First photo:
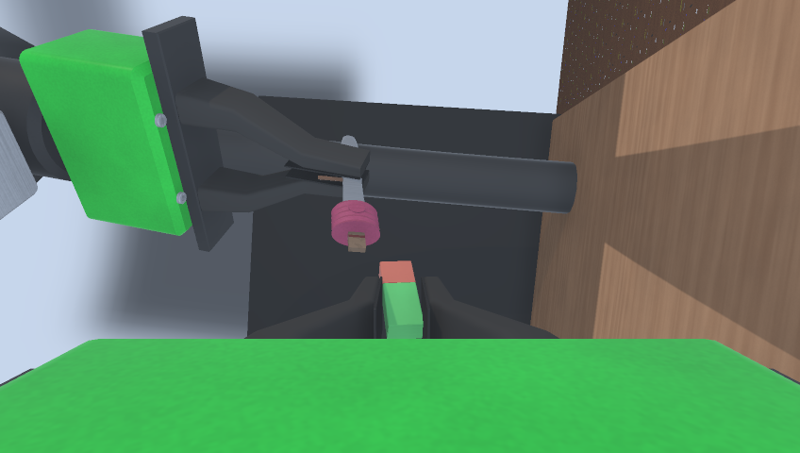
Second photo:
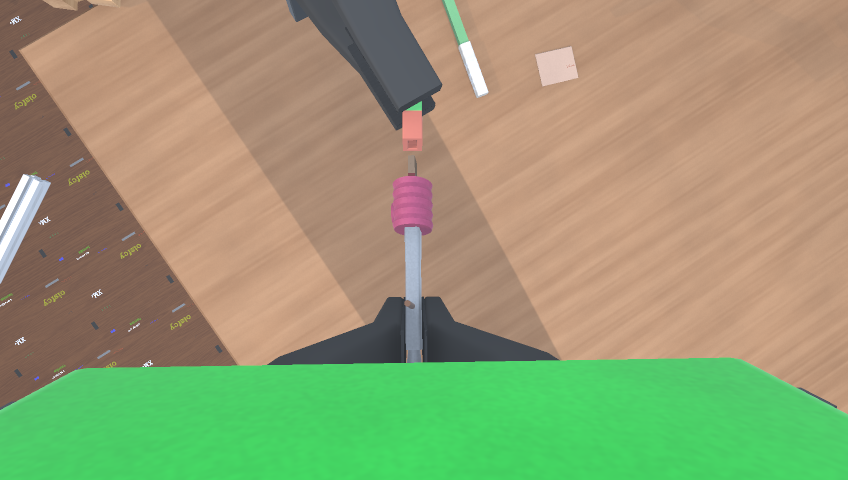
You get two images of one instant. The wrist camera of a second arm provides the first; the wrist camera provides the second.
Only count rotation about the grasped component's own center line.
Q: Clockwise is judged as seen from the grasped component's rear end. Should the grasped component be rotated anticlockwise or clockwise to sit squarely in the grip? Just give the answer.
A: clockwise

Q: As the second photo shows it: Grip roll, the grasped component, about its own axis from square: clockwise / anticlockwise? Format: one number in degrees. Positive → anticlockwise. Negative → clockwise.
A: 6.5

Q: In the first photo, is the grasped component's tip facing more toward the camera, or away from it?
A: toward
